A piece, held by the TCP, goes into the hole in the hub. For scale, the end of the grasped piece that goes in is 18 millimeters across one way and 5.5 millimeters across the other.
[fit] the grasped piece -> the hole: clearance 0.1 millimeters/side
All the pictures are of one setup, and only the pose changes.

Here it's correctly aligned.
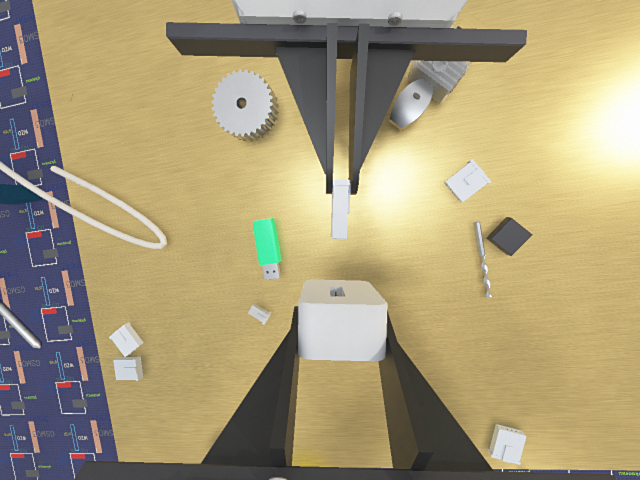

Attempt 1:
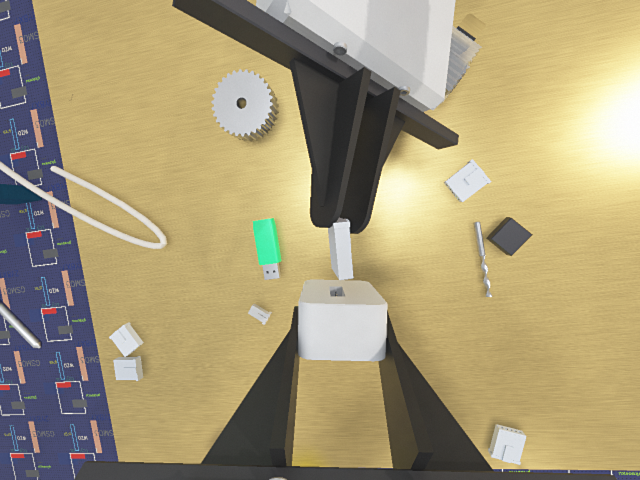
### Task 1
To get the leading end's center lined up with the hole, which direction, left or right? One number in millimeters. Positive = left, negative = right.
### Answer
2

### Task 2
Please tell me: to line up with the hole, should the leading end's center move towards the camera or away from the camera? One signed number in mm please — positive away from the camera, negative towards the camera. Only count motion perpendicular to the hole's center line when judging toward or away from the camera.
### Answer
-1

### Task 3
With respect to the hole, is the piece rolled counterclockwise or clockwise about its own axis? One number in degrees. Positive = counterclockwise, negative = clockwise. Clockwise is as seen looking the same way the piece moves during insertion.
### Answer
7

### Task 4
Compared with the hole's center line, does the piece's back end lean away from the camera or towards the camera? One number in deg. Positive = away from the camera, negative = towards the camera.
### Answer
-7

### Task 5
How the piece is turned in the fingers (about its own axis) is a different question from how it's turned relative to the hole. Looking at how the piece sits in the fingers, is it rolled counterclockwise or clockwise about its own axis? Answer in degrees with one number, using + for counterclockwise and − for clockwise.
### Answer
-27

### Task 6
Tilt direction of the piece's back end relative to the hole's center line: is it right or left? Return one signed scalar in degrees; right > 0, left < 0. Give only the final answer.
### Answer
-7
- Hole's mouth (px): (336, 291)

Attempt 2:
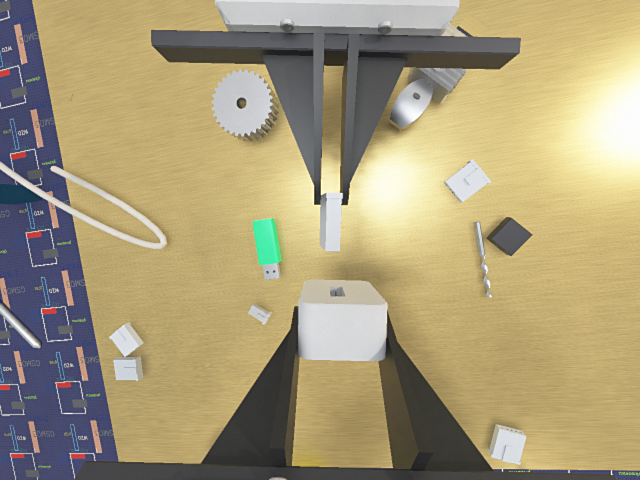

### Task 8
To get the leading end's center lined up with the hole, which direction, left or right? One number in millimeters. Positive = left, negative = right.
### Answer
-4

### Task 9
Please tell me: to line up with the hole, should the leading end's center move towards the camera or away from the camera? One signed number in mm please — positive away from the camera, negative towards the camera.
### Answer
0

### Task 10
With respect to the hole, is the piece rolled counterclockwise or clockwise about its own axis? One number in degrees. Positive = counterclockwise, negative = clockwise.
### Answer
8

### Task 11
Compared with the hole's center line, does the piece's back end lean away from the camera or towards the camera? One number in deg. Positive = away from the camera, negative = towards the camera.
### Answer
-2

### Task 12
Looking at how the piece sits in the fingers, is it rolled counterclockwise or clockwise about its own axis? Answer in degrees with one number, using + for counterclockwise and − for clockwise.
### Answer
8

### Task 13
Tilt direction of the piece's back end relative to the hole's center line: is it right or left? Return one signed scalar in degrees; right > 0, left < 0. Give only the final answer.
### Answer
0
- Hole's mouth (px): (336, 291)

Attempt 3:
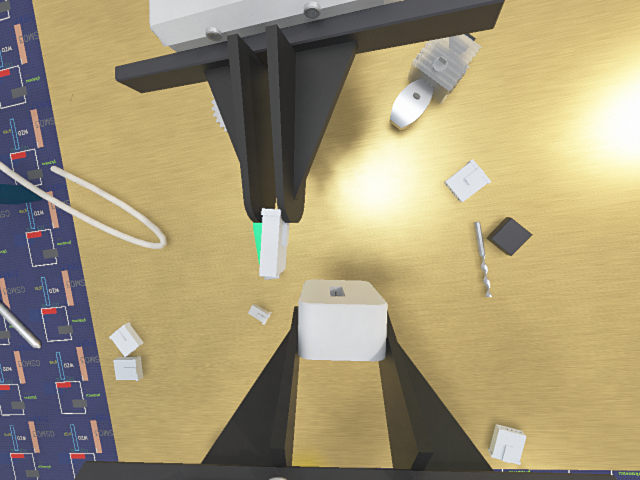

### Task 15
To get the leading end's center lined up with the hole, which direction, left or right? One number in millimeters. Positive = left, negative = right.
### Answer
-24

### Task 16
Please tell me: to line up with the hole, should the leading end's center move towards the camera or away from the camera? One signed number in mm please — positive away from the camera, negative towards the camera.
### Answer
14

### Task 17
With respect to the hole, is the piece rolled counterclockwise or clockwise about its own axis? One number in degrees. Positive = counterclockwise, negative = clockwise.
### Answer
-3

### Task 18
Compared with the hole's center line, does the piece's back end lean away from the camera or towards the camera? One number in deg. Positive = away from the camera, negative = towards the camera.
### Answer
0

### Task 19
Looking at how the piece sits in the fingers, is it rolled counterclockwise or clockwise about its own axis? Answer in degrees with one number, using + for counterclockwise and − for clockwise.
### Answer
15

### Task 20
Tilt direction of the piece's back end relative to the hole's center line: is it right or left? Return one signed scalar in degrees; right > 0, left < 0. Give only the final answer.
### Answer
3
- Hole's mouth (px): (336, 291)

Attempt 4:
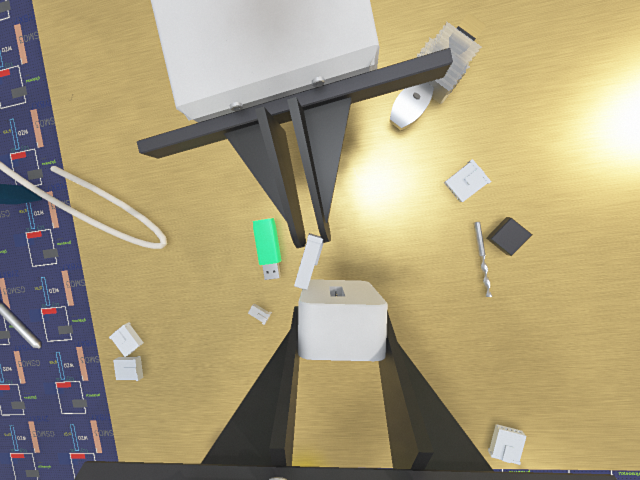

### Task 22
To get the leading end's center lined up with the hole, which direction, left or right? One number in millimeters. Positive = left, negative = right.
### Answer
-15

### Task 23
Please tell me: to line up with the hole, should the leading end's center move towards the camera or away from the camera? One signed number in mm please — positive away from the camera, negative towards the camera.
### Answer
-9

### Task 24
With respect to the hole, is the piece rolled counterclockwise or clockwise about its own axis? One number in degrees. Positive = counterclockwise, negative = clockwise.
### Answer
2

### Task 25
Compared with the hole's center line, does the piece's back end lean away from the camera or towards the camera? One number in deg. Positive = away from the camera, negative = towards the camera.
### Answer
0

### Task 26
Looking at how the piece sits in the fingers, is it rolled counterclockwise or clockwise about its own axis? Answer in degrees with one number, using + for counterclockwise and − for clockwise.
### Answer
11

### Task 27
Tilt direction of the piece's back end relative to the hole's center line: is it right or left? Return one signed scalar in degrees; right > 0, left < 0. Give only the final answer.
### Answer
15
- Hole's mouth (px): (336, 291)

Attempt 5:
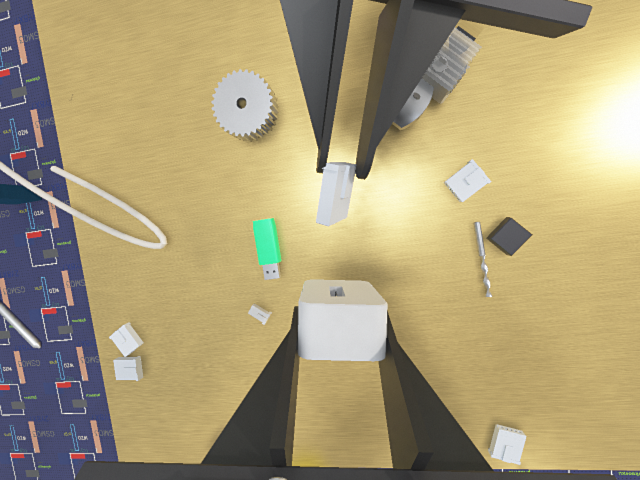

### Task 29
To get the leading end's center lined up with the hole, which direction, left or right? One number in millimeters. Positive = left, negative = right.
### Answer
-3

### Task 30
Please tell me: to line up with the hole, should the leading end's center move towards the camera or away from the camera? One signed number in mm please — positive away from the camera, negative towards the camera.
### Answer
3

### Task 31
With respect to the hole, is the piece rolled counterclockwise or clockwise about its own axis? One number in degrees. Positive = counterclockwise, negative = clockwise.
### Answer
-25

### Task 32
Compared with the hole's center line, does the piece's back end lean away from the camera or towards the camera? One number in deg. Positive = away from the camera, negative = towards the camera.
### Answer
-17

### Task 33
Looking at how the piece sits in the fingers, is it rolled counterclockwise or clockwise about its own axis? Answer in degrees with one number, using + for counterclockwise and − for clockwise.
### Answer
-30

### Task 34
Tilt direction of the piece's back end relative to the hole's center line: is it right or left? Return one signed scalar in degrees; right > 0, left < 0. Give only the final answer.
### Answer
8
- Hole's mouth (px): (336, 291)

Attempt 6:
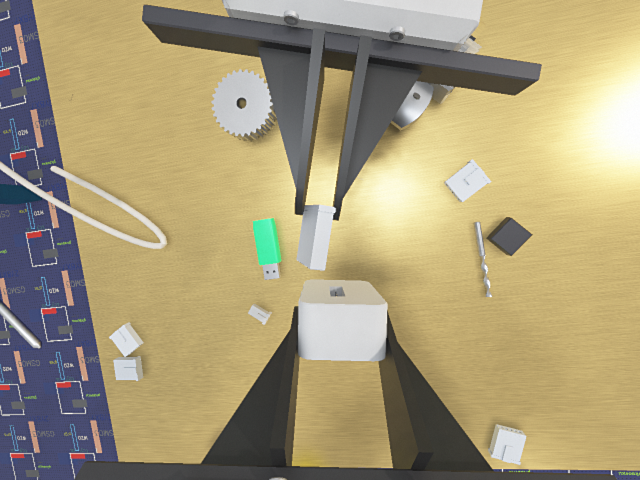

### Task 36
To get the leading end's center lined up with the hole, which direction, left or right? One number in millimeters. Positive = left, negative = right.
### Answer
-11

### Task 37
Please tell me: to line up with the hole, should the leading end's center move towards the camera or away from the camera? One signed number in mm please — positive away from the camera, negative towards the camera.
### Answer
11

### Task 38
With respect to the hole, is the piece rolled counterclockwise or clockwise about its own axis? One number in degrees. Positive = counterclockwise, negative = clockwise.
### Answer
20

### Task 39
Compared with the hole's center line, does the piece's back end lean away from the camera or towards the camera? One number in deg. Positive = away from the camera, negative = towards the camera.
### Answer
-1

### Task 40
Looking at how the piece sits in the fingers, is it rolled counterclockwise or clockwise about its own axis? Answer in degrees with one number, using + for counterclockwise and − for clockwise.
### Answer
20

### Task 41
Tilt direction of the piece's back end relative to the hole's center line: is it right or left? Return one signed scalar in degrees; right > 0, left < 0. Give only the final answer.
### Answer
7
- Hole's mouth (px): (336, 291)

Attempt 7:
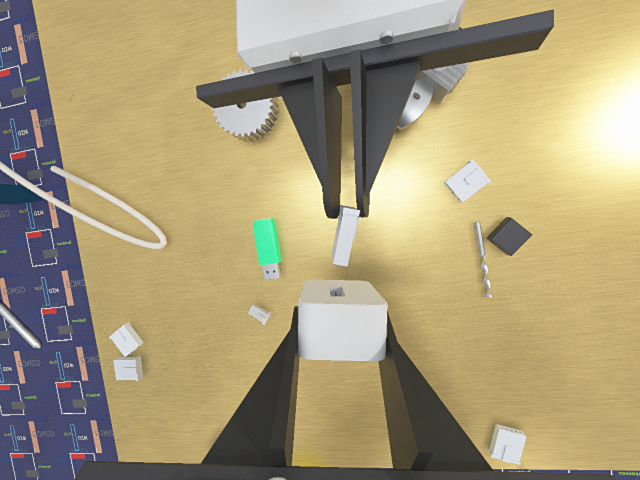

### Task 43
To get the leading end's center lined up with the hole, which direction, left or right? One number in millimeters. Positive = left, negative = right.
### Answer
0

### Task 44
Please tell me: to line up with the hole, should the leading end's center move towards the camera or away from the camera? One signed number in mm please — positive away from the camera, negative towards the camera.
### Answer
-2

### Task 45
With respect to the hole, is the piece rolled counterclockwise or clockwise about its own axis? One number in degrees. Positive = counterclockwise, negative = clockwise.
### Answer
1

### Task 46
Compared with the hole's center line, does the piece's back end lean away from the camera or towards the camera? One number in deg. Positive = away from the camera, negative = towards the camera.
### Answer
-7

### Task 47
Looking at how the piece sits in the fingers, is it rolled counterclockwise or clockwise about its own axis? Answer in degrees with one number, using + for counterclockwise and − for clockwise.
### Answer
18

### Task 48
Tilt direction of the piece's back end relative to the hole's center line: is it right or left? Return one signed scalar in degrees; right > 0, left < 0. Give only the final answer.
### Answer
10
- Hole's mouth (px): (336, 291)
